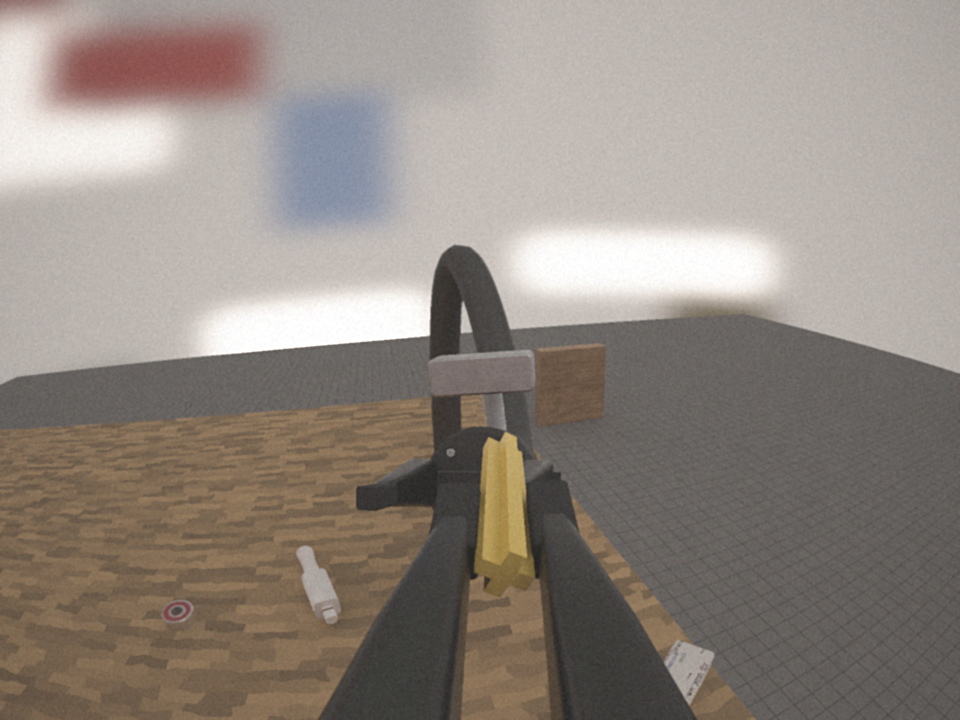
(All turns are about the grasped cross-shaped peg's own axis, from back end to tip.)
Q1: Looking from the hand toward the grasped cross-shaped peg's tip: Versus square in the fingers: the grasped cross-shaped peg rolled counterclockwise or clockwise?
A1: clockwise

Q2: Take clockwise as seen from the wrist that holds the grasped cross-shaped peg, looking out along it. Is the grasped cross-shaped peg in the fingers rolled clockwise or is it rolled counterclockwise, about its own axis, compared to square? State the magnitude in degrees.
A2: clockwise, 27°
